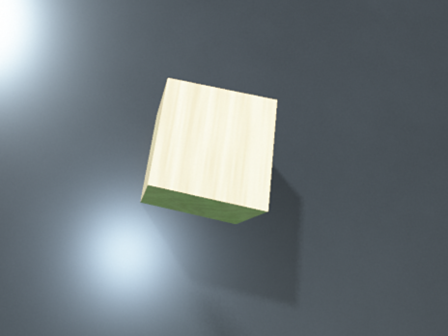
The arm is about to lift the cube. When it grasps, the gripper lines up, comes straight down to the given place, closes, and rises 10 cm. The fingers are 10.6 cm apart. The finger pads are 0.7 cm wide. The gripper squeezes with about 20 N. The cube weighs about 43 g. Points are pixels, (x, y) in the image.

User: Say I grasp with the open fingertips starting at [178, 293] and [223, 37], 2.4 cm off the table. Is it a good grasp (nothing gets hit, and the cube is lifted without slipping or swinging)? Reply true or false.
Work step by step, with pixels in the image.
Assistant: Way in: clear.
The fingers overlap it by 1.7 cm from their tips.
Width at the pads: 4.1 cm
Once gripped, the pads press on it head-on.
Weight: about 43 g
Center of mass: [203, 155], 0.1 cm horizontally from the middle of where it's gripped
The pads can hold that.
Answer: true
